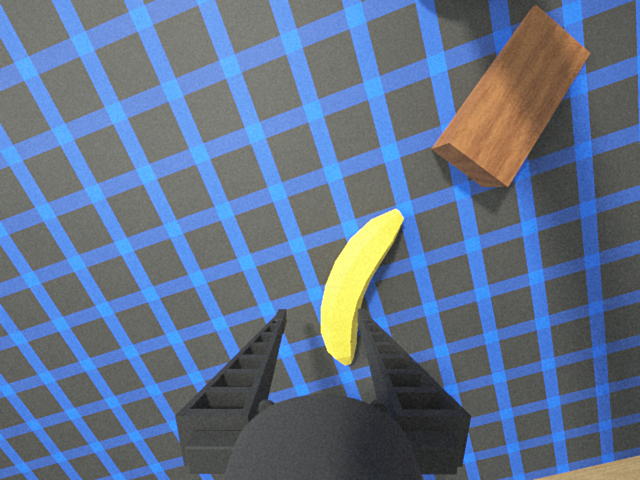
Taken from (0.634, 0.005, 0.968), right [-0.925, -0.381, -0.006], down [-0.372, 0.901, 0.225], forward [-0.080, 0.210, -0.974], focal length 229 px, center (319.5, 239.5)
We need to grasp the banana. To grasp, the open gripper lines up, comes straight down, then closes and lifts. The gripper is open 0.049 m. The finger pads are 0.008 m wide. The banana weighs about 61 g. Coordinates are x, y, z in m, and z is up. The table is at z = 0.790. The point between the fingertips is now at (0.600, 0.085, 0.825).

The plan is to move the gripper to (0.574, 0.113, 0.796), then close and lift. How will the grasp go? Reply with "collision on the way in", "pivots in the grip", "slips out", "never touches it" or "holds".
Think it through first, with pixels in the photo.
Open fingertips: (309, 334) and (367, 334)
Their height above the table: 0.006 m
Way in: clear.
The fingers overlap it by 0.018 m from their tips.
Width at the pads: 0.028 m
Once gripped, the pads press on it about 10° from head-on.
Weight: about 61 g
Center of mass: (351, 291), 0.043 m horizontally from the middle of where it's gripped
The pads can hold that.
Answer: holds
